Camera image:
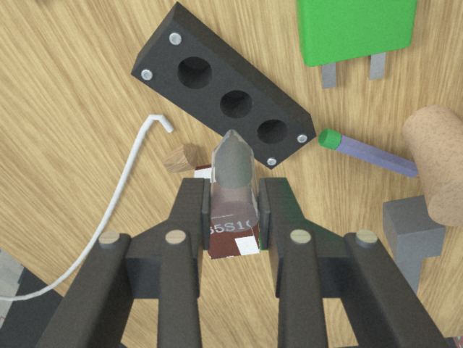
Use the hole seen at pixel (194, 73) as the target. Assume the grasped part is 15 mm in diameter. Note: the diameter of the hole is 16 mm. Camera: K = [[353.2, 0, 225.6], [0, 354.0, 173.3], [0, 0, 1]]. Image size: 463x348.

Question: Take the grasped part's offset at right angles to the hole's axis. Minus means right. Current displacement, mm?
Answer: -16.3 mm
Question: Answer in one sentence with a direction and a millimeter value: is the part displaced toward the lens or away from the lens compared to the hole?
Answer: It is displaced 3.8 mm away from the lens.
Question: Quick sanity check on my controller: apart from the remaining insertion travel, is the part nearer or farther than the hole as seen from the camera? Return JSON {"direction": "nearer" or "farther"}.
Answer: {"direction": "farther"}
